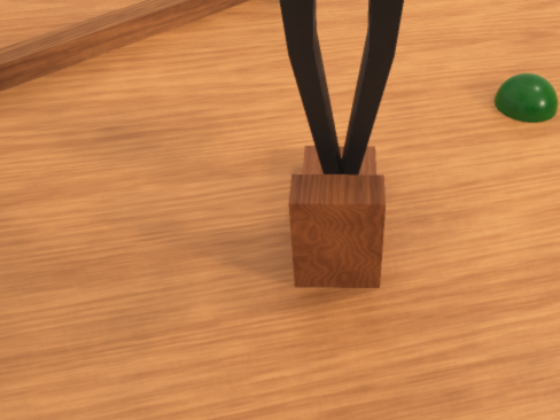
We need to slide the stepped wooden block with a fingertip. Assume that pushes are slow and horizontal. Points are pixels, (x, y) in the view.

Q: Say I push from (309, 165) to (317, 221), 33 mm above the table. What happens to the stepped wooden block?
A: It slides, and turns counterclockwise by about 10° (seen from above).
